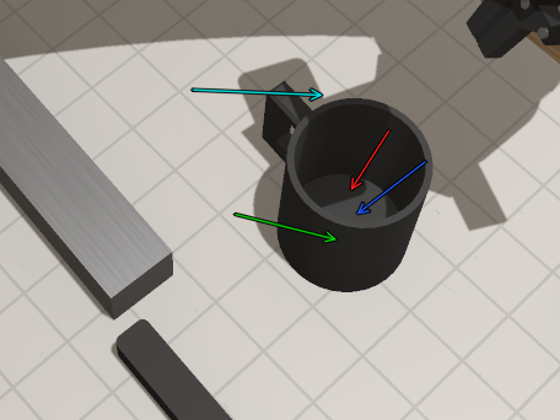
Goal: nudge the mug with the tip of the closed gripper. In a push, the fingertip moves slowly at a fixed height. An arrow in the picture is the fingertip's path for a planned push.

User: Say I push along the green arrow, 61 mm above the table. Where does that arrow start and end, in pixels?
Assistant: From (235, 214) to (335, 239)

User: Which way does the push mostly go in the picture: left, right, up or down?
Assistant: right

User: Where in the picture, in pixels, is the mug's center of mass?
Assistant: (341, 193)

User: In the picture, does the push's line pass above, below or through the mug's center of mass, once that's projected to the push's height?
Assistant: Below it

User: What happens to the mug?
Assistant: It slides, and turns counterclockwise by about 35° (seen from above).
